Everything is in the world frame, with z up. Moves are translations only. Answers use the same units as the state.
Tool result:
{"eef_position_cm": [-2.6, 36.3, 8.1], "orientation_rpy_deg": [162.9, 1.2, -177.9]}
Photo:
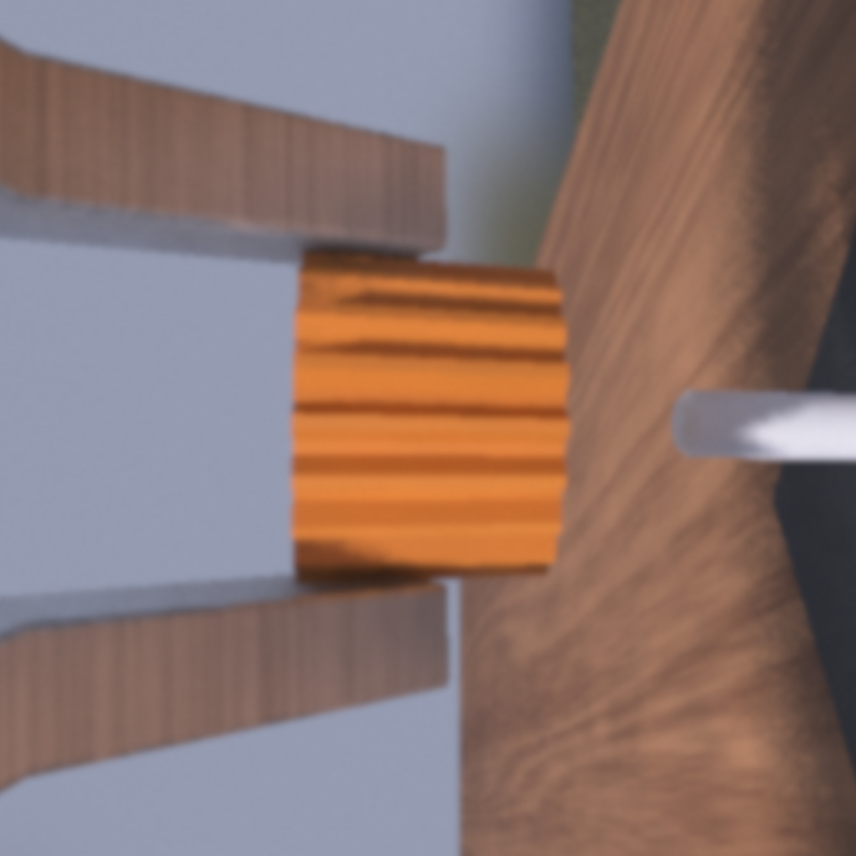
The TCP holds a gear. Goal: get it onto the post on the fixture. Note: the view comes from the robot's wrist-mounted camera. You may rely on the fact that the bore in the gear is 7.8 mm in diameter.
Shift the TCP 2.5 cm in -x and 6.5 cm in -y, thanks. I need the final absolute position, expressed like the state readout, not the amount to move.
[-5.1, 29.8, 8.1]
